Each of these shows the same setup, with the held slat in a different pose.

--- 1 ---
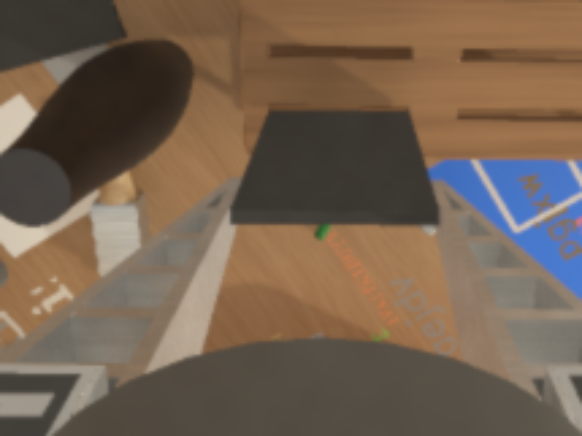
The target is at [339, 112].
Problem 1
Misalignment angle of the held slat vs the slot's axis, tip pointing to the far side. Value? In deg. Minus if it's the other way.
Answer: 0
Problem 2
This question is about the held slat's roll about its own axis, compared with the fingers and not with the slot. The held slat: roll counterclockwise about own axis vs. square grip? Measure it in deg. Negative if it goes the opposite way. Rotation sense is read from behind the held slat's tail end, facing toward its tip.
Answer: 0
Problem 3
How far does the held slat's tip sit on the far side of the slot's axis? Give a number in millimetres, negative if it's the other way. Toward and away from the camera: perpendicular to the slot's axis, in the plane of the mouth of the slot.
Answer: 0.0
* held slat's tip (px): [339, 114]
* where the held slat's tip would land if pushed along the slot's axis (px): [339, 112]

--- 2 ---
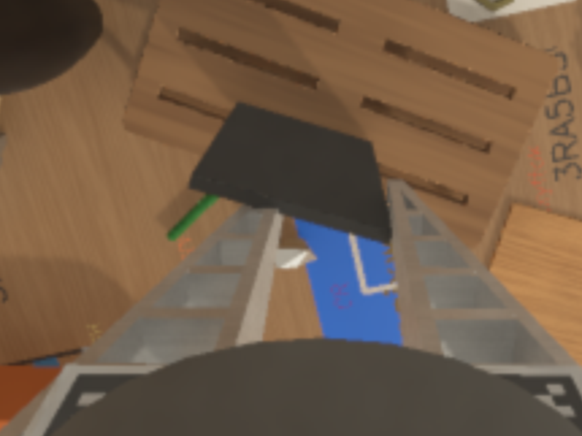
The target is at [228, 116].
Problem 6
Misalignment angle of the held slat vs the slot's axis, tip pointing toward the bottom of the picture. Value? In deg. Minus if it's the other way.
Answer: 0
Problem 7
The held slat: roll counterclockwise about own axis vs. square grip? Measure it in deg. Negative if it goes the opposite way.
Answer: -17
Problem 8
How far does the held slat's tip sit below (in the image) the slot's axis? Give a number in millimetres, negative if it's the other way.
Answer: 3.6
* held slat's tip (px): [304, 126]
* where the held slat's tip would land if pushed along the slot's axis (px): [304, 125]
